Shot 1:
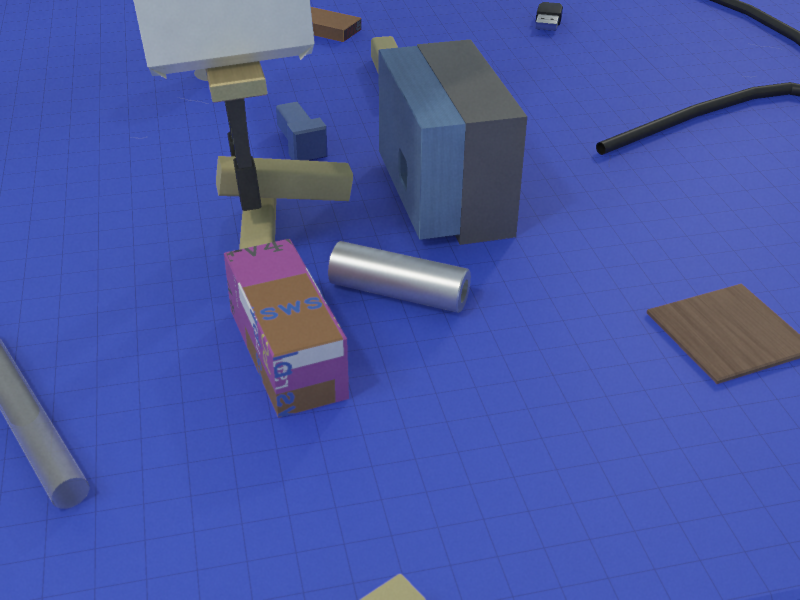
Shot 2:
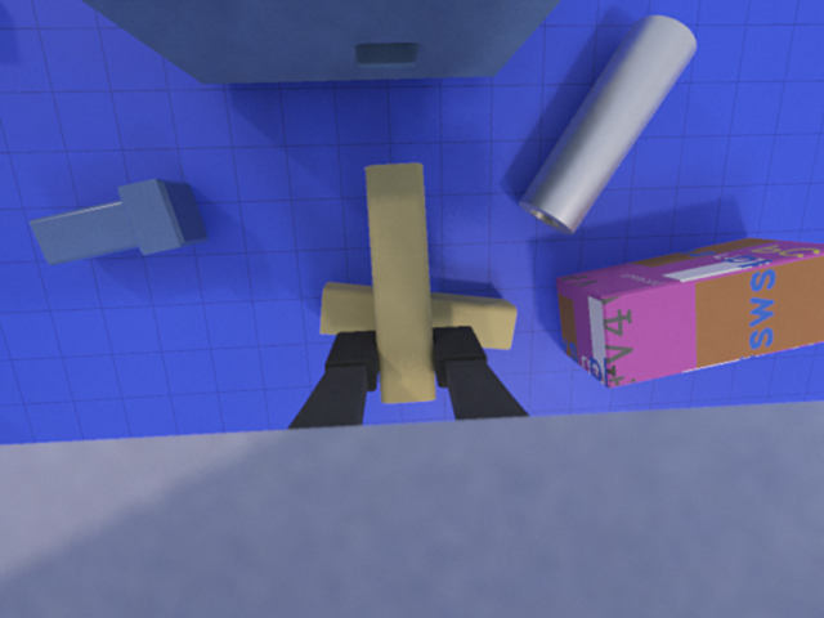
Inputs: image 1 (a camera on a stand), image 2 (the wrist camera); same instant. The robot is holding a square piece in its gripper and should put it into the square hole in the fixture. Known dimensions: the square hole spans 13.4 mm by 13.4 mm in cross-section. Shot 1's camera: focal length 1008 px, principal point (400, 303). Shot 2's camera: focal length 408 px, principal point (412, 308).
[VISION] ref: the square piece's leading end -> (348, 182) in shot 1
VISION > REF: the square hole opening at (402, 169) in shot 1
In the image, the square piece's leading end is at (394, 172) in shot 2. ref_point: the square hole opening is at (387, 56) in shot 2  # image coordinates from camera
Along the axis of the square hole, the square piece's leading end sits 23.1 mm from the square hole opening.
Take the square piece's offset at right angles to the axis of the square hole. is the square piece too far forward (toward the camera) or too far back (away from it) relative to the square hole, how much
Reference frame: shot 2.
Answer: too far back, 2.6 mm
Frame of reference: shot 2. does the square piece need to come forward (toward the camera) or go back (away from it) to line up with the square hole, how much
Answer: forward, 2.6 mm
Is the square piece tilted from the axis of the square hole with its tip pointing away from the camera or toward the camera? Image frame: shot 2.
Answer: away
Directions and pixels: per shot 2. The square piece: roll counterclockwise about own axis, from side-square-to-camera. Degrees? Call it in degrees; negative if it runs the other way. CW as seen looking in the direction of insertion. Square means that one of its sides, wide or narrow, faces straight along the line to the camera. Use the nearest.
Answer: 0
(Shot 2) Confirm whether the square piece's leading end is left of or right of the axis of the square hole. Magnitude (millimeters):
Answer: right, 0.1 mm
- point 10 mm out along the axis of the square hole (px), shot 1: (379, 172)
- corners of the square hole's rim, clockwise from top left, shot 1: (399, 147), (406, 163), (406, 191), (398, 175)
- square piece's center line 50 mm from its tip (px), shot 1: (224, 176)
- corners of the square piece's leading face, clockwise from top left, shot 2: (364, 165), (423, 162), (420, 177), (369, 180)
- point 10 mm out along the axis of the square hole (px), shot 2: (390, 107)
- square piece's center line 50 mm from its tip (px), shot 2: (407, 384)
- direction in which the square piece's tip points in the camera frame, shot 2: [-0.06, -1.00, -0.06]
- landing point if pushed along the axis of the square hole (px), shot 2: (388, 60)
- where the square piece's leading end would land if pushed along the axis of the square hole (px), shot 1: (402, 175)
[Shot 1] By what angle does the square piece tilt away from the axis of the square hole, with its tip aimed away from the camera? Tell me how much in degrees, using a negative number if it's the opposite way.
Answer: +6
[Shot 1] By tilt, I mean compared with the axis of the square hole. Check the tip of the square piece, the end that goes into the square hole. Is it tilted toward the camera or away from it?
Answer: Away from it
